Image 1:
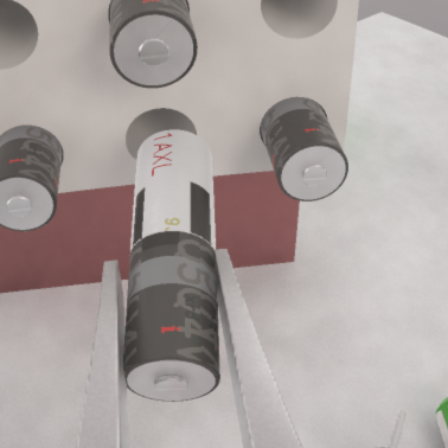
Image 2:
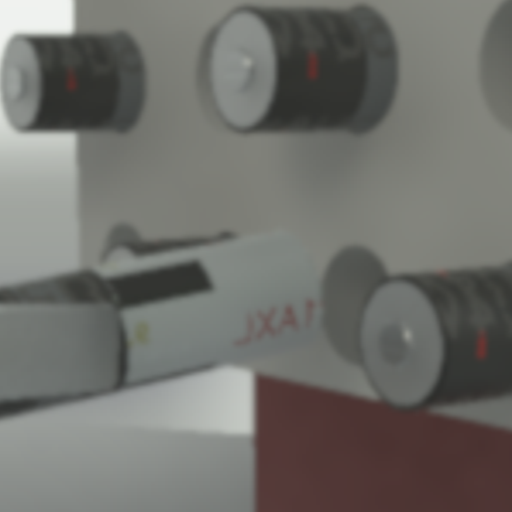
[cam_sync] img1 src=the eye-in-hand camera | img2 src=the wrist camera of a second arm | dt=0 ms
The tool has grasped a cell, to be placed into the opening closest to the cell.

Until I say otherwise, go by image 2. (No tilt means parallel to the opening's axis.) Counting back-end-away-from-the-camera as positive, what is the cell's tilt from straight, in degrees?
7 degrees

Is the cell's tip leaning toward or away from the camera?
It's leaning toward the camera.

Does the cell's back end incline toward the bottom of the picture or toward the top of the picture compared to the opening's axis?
down

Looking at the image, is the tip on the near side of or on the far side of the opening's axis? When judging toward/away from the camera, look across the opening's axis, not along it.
near side

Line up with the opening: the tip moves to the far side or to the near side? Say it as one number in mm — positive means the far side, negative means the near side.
4
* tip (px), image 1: (174, 157)
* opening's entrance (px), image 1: (161, 138)
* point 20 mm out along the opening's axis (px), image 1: (165, 177)
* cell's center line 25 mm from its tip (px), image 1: (173, 223)
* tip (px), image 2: (291, 290)
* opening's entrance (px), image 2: (356, 305)
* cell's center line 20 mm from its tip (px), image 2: (189, 312)
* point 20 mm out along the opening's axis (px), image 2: (266, 314)
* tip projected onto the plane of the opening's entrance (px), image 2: (367, 283)
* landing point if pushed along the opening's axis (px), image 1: (170, 126)
